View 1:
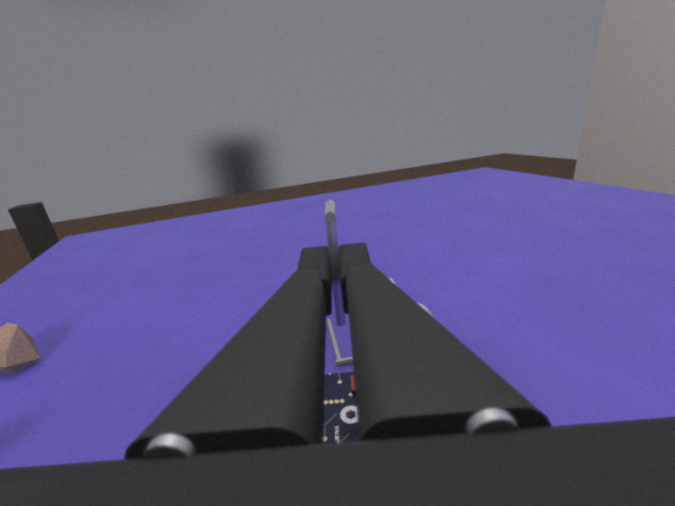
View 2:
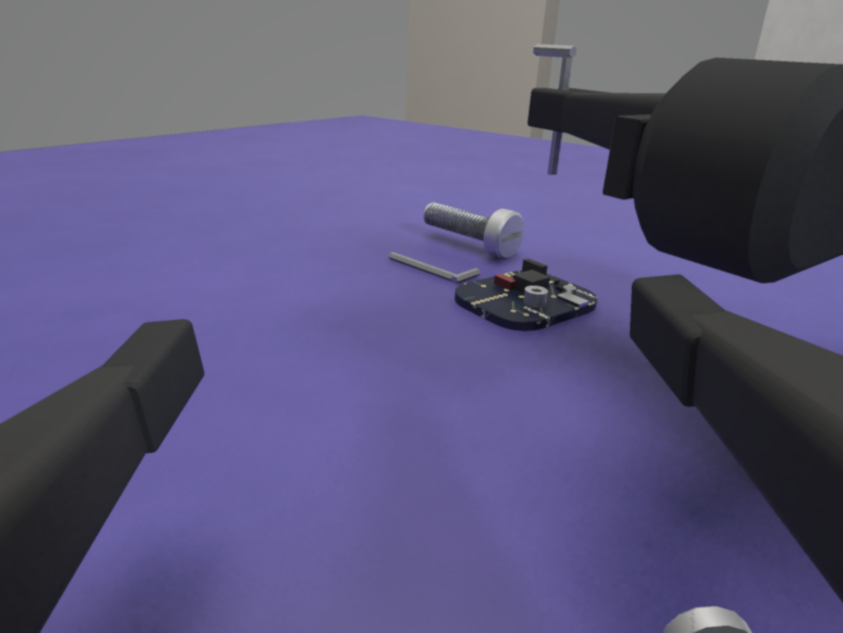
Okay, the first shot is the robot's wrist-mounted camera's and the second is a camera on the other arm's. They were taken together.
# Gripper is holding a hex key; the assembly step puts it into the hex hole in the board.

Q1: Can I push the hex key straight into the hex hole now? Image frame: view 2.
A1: Yes. It's lined up and straight, so push it straight in.
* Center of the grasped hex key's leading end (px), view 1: [341, 323]
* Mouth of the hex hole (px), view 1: [350, 414]
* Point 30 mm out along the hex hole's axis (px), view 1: [344, 354]
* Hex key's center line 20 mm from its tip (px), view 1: [335, 272]
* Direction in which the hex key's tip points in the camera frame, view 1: [0.09, 0.92, 0.38]
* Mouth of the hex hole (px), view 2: [536, 290]
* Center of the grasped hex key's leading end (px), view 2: [552, 174]
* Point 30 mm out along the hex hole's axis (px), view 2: [547, 211]
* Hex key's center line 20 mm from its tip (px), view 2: [560, 114]
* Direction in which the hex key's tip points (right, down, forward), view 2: [-0.05, 0.92, 0.40]
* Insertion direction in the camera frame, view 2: [-0.05, 0.91, 0.40]
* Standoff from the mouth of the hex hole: 43.3 mm
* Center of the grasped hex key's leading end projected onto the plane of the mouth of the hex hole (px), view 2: [536, 290]
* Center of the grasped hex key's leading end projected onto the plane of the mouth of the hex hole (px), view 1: [350, 414]
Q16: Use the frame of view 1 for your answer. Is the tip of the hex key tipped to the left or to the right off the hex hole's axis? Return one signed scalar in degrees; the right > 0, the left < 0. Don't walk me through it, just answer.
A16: 0.0
